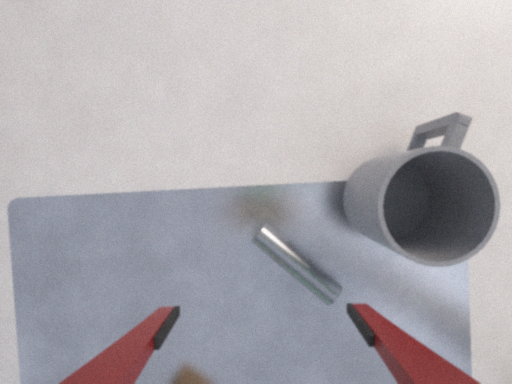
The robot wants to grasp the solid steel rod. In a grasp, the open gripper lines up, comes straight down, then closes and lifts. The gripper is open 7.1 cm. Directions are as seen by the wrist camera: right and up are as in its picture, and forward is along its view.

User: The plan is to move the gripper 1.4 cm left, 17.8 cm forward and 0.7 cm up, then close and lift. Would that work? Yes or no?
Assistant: No

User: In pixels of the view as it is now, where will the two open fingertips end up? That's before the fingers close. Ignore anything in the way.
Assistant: [205, 238] and [281, 237]

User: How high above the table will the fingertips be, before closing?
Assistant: 1.2 cm

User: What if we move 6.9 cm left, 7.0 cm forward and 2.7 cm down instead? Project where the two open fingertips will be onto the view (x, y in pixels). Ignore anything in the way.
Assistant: [93, 316] and [206, 314]

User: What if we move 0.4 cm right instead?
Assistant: [188, 310] and [354, 307]
